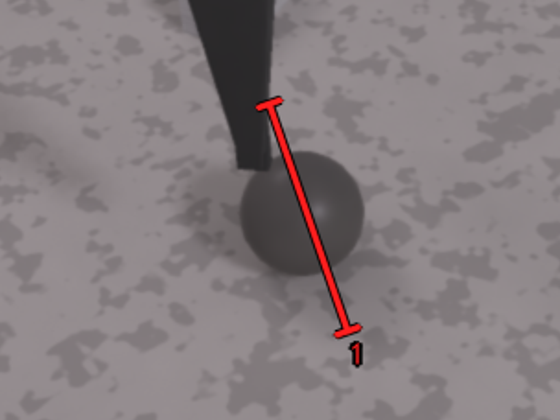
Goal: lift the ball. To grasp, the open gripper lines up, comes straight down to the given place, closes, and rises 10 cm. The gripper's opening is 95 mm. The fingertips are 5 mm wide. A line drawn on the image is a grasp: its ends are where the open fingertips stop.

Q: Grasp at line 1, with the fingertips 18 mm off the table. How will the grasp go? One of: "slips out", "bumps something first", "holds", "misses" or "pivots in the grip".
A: holds
